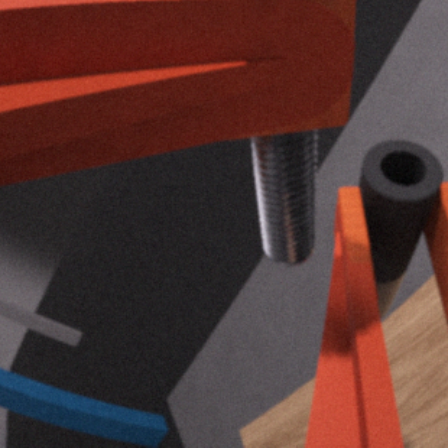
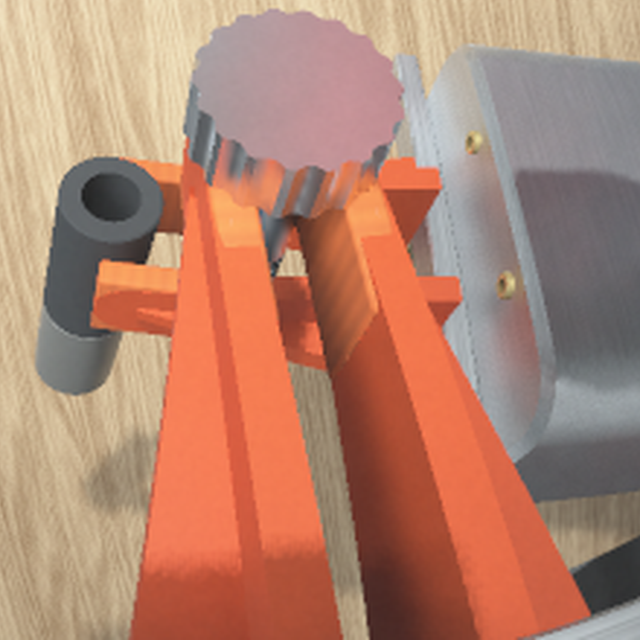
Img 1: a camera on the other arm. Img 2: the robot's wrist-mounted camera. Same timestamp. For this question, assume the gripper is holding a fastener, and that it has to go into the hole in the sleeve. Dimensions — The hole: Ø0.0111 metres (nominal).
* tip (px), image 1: (289, 246)
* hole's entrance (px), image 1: (403, 167)
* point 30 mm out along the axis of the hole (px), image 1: (430, 59)
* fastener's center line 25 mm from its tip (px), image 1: (284, 150)
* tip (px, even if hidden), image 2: (218, 339)
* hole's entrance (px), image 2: (111, 196)
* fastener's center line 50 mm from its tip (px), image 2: (277, 159)
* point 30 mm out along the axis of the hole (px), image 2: (136, 86)
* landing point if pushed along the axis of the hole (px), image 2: (217, 340)
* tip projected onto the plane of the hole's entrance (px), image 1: (289, 248)

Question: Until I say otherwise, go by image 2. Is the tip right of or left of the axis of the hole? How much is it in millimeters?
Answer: right, 26 mm

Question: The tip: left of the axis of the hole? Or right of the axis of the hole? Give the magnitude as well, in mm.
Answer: right, 26 mm

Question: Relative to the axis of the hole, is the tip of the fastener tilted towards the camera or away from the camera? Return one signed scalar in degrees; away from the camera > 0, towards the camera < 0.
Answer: 2.1

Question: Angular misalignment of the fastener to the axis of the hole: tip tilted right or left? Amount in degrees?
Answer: right, 4.3°

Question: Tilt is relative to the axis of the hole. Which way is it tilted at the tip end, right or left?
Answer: right

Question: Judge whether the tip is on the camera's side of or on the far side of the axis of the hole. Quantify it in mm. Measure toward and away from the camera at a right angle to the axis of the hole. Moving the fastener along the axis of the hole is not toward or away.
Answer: camera's side, 22 mm

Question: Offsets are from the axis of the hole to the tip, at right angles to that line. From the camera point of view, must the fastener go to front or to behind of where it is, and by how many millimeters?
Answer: To behind, 22 mm
